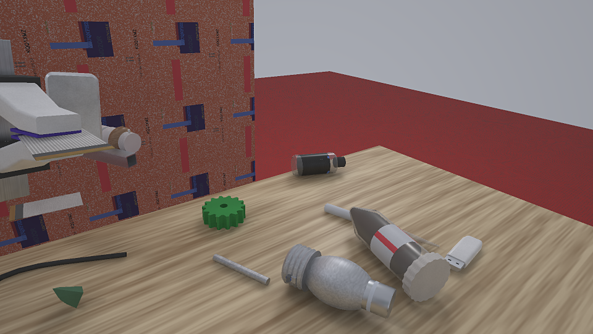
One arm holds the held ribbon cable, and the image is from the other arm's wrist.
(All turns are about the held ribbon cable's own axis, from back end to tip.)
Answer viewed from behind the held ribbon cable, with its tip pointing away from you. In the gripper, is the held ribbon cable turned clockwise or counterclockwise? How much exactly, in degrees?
5 degrees clockwise
